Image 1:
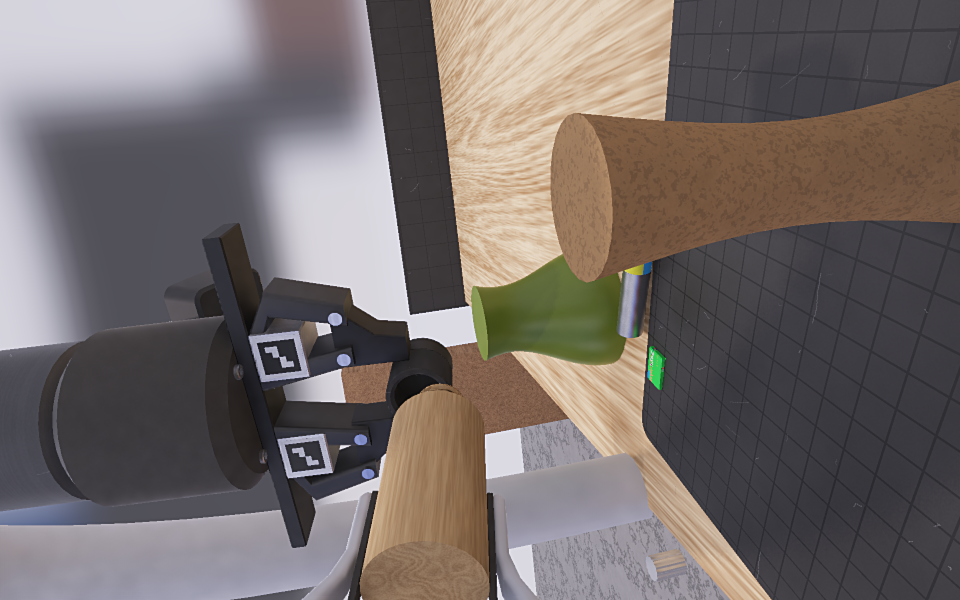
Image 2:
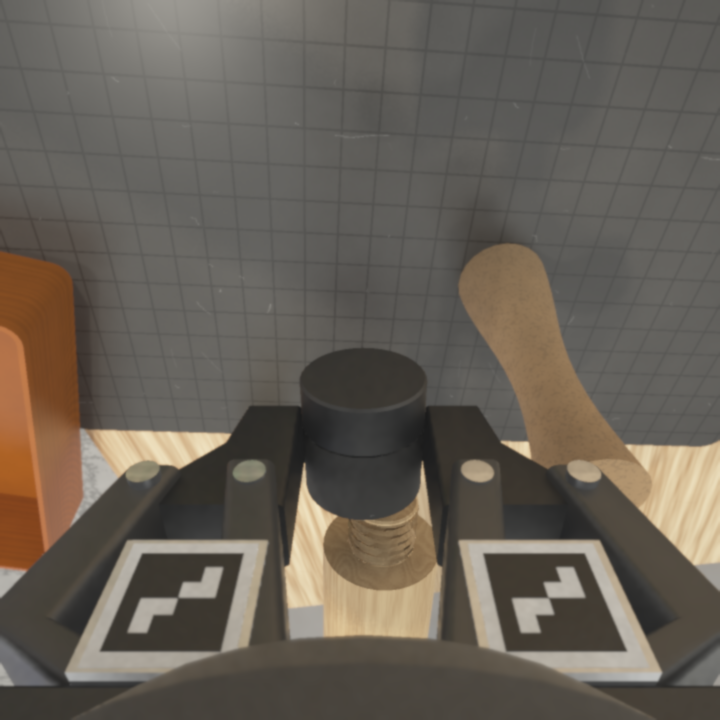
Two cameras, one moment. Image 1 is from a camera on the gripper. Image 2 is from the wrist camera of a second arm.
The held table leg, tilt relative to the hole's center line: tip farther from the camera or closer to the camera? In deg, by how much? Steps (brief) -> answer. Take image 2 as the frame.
Tip at (384, 498)
30 mm back along its center line: (377, 591)
If it were straight, that would be at (381, 589)
The difference has a component of 2.4 px closer to the camera
At about 3.38 px/mm, that's 2.4 / 3.38 = 0.7 mm
Its back end leans asin(0.7 / 30) = 1° that way, so its tip points farther from the camera
So: Farther, 1 degree
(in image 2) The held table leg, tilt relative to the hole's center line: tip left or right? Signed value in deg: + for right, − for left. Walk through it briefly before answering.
Tip at (384, 498)
30 mm back along its center line: (377, 591)
If it were straight, that would be at (381, 589)
The difference has a component of 3.9 px left
At about 4.01 px/mm, that's 3.9 / 4.01 = 1.0 mm
Its back end leans asin(1.0 / 30) = 2° that way, so its tip points right
So: 2
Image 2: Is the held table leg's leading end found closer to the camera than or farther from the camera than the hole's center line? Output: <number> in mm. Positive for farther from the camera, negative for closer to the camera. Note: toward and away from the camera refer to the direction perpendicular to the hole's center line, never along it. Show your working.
Image 2: tip at (384, 498), hole at (363, 480)
Image 1: tip at (440, 403), hole at (418, 397)
Let g be the gap along the axis, d the offset away from image 2's camera, and s the offset to the right in image 2
s ≈ 4.4 mm
In image 2 it looks 4.0 mm out along the axis: 0.76 g - 0.65 d + 0.02 s = 4.0
In image 1 it looks 7.1 mm across the axis (right is positive): 0.96 d - 0.27 s = 7.1
Solving: g = 12.5 mm, d = 8.6 mm
So: 8.6
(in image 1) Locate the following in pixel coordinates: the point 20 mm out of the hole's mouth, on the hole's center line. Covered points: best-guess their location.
(414, 432)
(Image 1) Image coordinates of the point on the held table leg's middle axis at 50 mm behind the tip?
(430, 524)
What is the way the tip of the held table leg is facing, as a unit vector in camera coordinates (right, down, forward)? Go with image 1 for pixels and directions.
[-0.02, -0.41, 0.91]
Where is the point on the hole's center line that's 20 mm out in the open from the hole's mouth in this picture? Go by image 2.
(363, 551)
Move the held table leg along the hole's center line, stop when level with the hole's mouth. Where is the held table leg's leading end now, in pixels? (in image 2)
(385, 453)
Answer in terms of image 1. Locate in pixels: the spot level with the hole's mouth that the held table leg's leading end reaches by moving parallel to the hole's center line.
(441, 383)
